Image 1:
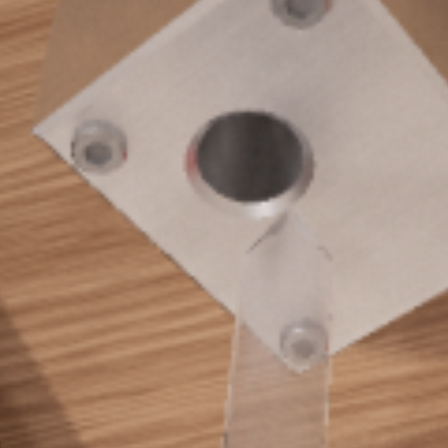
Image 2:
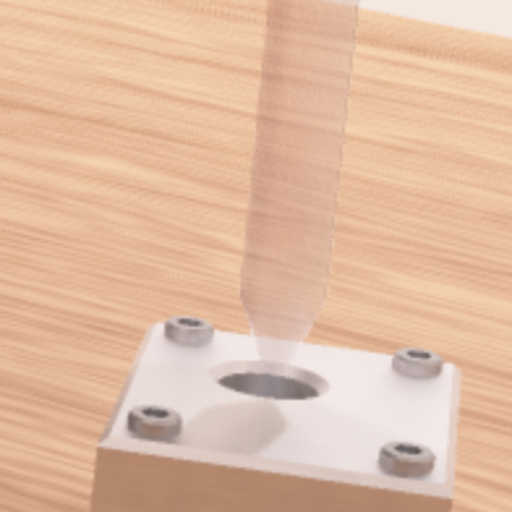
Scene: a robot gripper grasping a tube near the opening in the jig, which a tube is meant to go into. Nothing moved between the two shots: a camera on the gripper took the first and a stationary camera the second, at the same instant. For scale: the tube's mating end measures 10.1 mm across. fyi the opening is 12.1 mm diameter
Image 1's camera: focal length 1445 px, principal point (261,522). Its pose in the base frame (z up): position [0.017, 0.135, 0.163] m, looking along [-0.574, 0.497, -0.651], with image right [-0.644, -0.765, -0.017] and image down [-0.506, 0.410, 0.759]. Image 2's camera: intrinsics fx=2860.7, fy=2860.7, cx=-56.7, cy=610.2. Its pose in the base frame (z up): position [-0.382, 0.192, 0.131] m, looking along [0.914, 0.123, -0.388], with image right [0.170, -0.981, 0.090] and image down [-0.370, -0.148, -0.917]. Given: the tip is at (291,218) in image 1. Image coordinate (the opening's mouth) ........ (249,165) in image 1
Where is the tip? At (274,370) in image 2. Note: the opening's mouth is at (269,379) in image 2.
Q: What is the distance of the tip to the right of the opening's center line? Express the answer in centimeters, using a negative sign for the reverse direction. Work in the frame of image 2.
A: 0.0
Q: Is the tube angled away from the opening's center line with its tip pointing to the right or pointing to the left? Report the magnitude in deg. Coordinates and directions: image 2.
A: Right, 2°
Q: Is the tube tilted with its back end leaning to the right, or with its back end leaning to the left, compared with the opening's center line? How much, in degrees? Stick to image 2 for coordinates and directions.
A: Left, 2°
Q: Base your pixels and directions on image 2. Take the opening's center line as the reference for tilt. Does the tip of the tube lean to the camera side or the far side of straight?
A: It leans to the camera side, by 2°.
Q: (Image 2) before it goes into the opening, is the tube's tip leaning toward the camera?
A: yes
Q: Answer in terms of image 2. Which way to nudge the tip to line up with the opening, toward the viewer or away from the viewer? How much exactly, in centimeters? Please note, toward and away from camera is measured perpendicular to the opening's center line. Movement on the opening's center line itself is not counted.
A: Away, 0.7 cm
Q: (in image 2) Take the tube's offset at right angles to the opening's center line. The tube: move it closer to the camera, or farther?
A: Farther
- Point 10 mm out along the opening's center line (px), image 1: (247,221)
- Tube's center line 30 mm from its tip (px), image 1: (277,406)
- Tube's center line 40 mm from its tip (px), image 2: (311,25)
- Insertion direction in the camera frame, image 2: [-0.09, 0.92, 0.39]
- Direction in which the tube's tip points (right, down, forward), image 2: [-0.06, 0.93, 0.36]
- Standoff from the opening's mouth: 0.3 cm
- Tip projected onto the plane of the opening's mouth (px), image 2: (270,397)
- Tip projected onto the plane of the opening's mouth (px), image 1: (291,200)
